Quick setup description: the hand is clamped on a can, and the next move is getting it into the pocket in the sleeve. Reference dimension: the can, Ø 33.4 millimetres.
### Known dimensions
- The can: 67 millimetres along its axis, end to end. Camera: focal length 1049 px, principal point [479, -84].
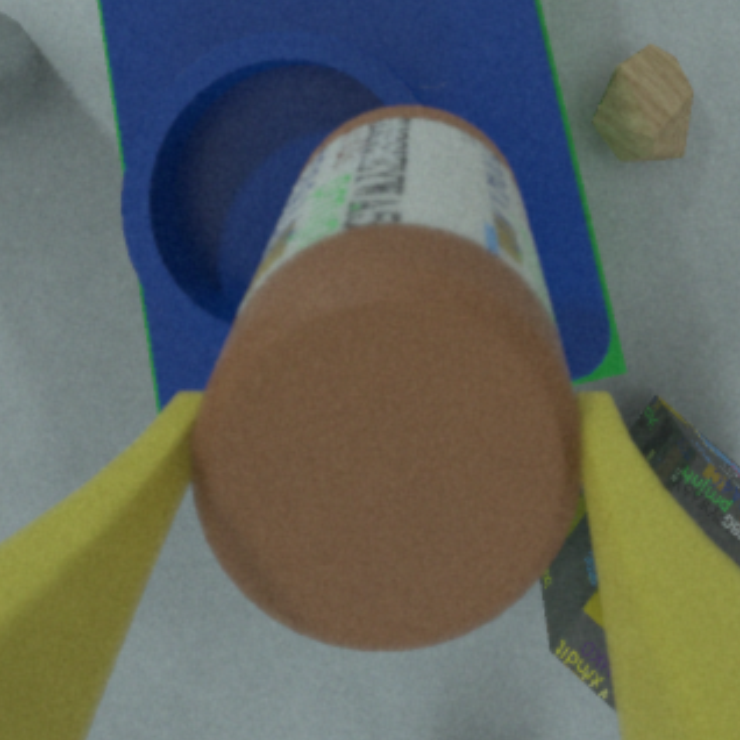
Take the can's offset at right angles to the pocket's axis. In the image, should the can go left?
Yes
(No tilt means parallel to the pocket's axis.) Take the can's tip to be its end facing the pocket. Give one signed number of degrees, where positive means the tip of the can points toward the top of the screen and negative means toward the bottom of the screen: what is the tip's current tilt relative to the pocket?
14
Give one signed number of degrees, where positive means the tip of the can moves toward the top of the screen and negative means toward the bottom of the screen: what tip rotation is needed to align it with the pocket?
-14
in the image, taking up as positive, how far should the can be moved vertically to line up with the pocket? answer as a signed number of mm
+2.7 mm
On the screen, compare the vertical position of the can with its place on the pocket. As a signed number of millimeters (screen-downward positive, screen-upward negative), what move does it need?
-2.7 mm
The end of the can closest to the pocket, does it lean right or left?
It leans left.
